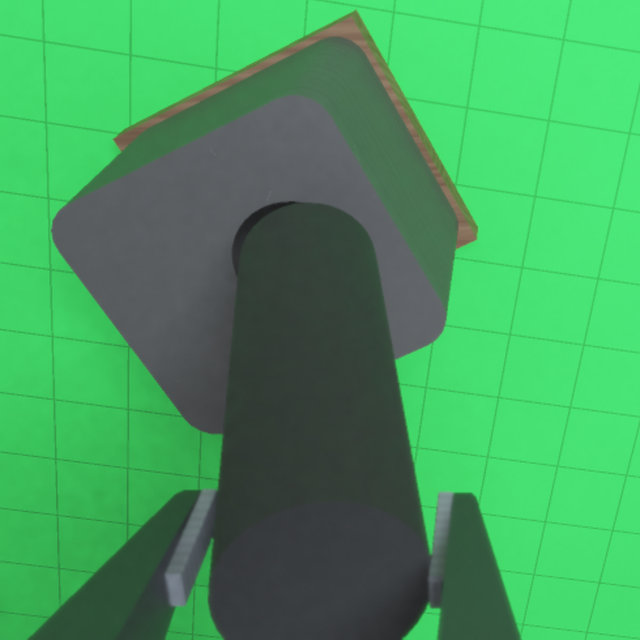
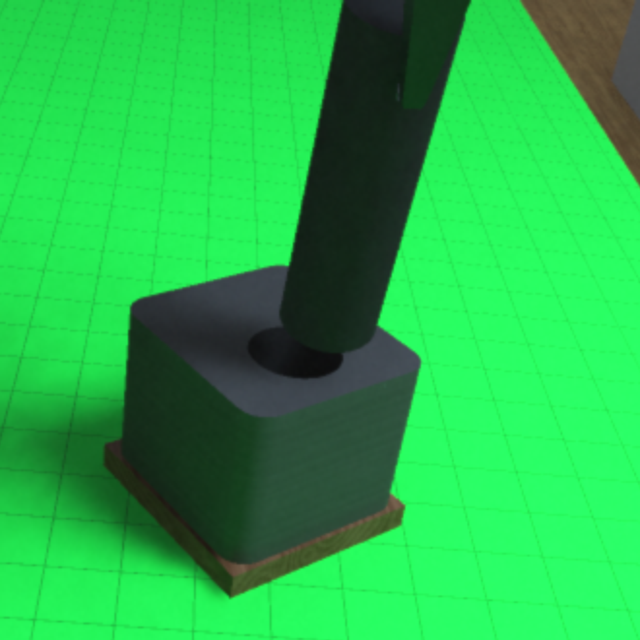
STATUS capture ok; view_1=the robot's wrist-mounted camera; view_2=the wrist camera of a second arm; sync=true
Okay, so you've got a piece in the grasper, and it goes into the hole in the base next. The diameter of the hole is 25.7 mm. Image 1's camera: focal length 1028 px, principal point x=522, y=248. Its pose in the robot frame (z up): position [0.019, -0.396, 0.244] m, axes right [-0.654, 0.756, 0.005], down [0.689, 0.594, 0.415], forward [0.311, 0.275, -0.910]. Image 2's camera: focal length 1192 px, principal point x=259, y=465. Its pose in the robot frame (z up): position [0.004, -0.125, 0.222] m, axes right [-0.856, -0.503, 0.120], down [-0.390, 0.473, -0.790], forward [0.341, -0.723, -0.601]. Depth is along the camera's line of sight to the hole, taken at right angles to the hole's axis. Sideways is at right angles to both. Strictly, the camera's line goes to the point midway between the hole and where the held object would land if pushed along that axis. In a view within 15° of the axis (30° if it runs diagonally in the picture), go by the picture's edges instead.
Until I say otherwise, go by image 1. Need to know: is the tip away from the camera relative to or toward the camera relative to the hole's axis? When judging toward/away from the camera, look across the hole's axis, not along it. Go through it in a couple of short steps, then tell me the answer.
Image 1: tip at x=308, y=264, hole at x=295, y=260
Image 2: tip at x=328, y=318, hole at x=295, y=351
Let g be the gap along the axis, d the offset away from image 1's camera, and s the offset to the right in image 1
s ≈ 2.6 mm
In image 1 it looks -0.2 mm out along the axis: 0.47 g + 0.88 d - 0.01 s = -0.2
In image 2 it looks 9.7 mm out along the axis: 0.85 g + 0.09 d - 0.51 s = 9.7
Solving: g = 13.8 mm, d = -7.6 mm
Final answer: Toward

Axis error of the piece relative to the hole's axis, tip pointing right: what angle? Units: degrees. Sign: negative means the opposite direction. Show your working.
Tip at x=308, y=264
50 mm back along its center line: x=315, y=415
If it were straight, that would be at x=244, y=415
The difference has a component of 65.0 px right
At about 7.04 px/mm, that's 65.0 / 7.04 = 9.2 mm
Its tail end leans asin(9.2 / 50) = 11° that way, so its tip points left
Final answer: -11
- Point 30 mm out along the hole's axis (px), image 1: x=262, y=333
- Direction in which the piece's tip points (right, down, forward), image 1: [-0.20, -0.42, 0.88]
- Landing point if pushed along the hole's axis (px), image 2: x=320, y=363
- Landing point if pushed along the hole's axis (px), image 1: x=321, y=235

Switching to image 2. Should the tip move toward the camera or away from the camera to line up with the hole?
Away

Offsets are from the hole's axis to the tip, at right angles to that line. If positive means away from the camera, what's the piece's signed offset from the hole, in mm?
-3.7 mm
